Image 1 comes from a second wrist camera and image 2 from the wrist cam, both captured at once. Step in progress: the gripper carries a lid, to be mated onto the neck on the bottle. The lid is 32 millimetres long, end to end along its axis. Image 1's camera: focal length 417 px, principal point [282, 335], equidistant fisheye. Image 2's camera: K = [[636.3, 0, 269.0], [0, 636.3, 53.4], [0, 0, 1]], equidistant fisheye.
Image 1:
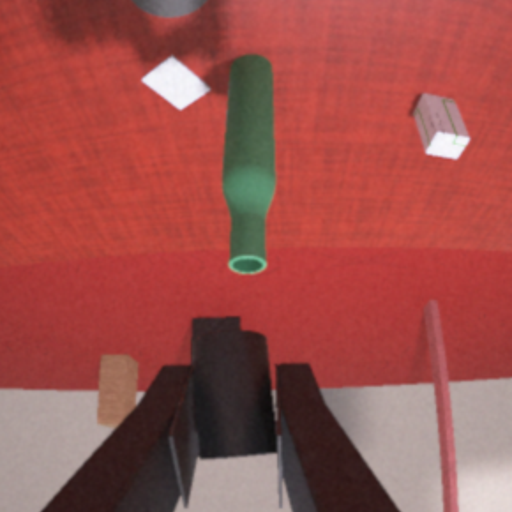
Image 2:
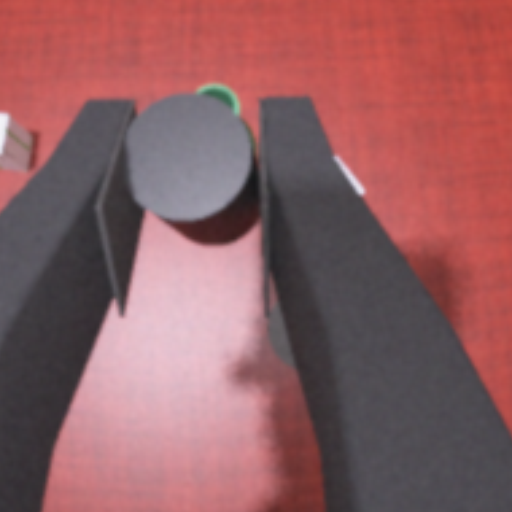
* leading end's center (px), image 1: [229, 341]
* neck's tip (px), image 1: [247, 265]
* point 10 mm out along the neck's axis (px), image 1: [247, 288]
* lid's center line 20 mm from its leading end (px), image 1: [235, 413]
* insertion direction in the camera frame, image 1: [-0.03, -0.95, 0.31]
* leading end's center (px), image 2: [214, 196]
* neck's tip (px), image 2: [213, 107]
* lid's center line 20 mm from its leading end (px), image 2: [197, 172]
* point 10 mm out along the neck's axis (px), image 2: [211, 95]
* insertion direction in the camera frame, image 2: [-0.01, 0.40, 0.91]
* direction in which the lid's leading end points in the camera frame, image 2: [0.07, 0.42, 0.91]
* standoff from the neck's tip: 4.11 cm
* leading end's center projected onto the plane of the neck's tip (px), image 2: [225, 225]
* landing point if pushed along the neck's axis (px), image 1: [232, 217]
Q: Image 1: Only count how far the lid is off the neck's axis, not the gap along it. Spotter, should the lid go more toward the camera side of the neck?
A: No
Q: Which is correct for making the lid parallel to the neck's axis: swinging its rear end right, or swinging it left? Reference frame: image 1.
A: left
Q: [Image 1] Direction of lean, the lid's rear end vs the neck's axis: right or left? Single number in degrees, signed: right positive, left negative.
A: 5
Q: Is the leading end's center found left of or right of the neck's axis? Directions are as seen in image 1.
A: left
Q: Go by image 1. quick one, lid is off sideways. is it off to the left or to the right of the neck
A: to the left
